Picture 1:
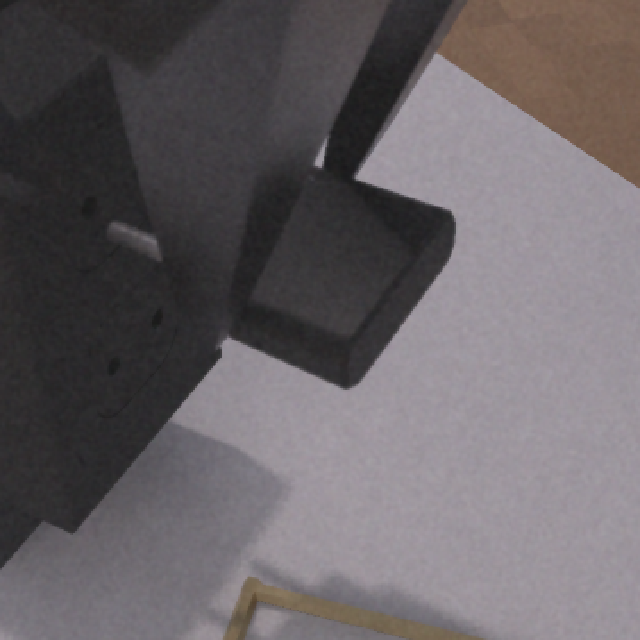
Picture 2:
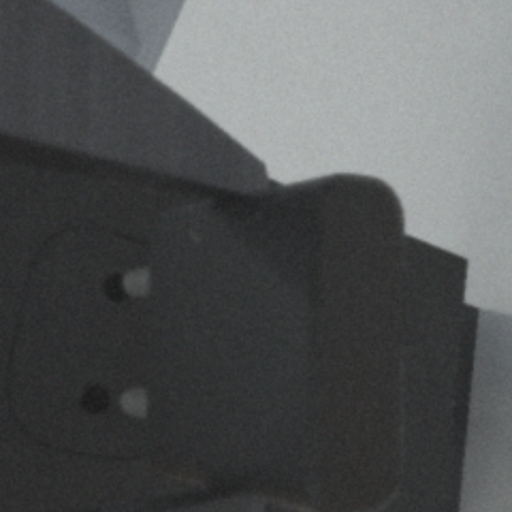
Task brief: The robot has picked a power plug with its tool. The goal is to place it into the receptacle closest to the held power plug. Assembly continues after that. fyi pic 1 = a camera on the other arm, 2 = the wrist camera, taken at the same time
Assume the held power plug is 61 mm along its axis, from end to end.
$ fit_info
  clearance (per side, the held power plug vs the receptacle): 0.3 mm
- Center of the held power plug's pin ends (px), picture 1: (140, 198)
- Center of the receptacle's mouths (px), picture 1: (115, 184)
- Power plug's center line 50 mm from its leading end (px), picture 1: (350, 280)
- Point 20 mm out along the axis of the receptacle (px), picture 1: (198, 207)
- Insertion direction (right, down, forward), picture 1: [-0.84, -0.34, 0.41]
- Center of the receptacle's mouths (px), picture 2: (106, 343)
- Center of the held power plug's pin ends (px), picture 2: (133, 342)
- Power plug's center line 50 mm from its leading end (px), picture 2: (308, 344)
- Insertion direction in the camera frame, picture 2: [-0.63, 0.12, 0.77]
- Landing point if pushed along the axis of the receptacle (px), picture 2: (117, 346)
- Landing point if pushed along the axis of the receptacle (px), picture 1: (116, 192)

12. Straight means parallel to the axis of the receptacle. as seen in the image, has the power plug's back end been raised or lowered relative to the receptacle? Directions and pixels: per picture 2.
it's been lowered.

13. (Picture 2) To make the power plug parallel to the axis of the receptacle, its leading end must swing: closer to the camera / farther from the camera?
Closer

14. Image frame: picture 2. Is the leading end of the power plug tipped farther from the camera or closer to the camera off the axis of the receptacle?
Farther

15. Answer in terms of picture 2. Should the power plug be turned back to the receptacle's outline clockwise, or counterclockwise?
clockwise

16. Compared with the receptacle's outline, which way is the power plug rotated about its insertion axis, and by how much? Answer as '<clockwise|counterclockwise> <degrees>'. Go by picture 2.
counterclockwise 13

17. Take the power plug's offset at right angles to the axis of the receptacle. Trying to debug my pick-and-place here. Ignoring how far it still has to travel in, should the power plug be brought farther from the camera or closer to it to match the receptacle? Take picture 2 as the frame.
Closer

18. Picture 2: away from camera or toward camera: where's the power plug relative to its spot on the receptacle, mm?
away from camera, 2 mm

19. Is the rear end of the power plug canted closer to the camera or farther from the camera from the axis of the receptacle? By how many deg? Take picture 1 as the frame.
Closer, 5 degrees

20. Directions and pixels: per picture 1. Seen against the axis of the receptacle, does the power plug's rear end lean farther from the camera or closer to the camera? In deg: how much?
Closer, 5 degrees
